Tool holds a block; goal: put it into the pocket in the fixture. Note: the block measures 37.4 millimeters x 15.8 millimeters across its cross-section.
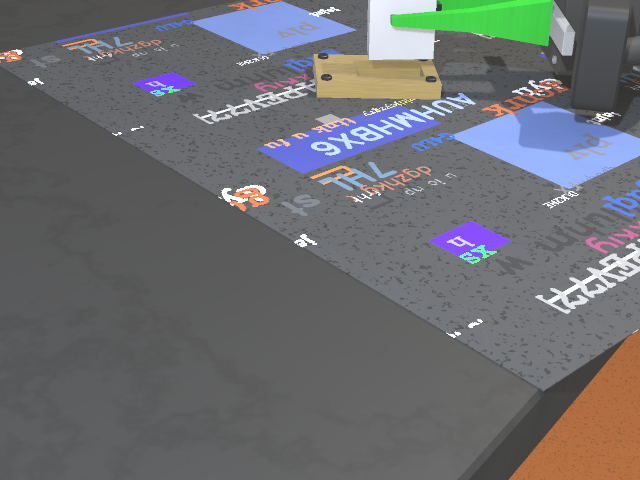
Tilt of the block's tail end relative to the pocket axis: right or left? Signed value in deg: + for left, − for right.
2

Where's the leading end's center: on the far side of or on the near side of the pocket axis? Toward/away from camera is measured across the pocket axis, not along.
Far side

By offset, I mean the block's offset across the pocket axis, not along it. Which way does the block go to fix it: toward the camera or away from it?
Toward the camera, 3.4 mm.

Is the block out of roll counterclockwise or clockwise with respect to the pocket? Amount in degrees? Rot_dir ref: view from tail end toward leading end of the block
1° clockwise

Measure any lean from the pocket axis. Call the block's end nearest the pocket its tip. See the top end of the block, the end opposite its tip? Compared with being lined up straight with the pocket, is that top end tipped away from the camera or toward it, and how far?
Toward the camera, 2 degrees.

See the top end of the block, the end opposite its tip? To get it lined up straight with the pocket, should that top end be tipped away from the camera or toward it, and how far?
Away from the camera, 2 degrees.
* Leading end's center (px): (399, 54)
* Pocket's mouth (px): (389, 70)
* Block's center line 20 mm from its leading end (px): (401, 22)
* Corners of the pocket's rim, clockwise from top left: (354, 64), (420, 65), (424, 76), (357, 75)
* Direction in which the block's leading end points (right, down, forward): [0.00, 0.85, 0.53]
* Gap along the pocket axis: 8.9 mm
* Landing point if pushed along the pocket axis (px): (398, 69)
